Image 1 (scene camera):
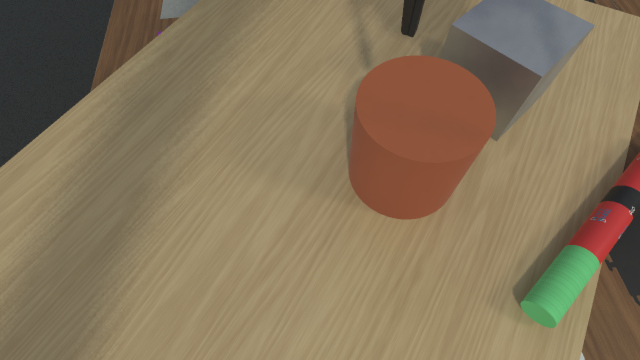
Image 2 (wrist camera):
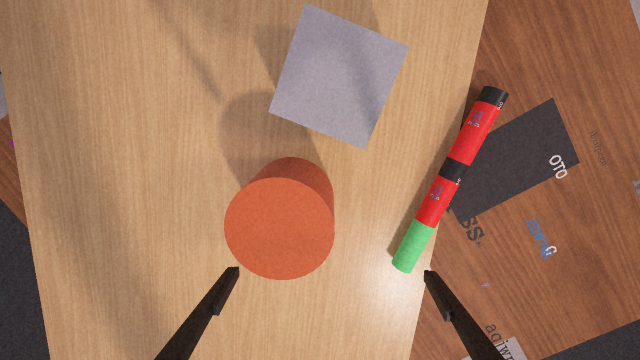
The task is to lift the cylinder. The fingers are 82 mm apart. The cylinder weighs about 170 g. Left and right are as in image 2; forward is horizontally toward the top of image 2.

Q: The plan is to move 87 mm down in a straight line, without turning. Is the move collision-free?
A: No.
